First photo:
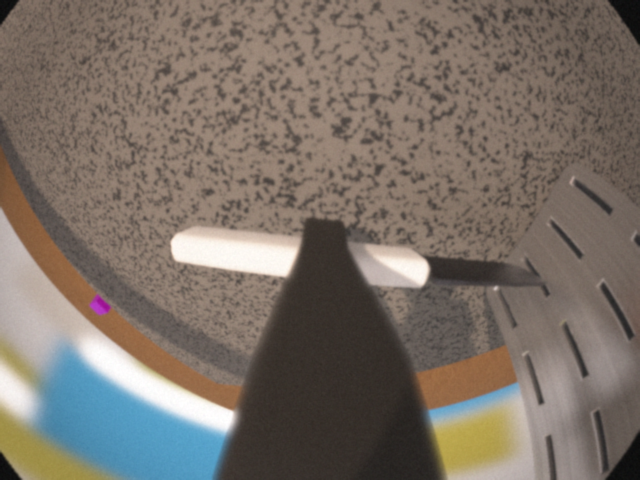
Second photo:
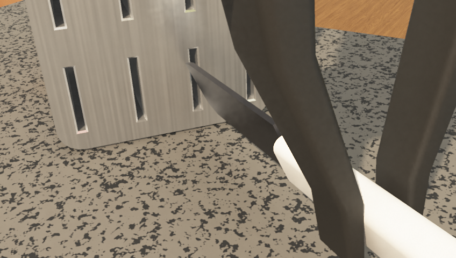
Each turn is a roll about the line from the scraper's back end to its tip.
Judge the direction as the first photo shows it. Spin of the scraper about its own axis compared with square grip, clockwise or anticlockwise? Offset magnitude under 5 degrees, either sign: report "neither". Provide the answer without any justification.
Anticlockwise
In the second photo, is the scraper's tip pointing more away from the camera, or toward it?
Away
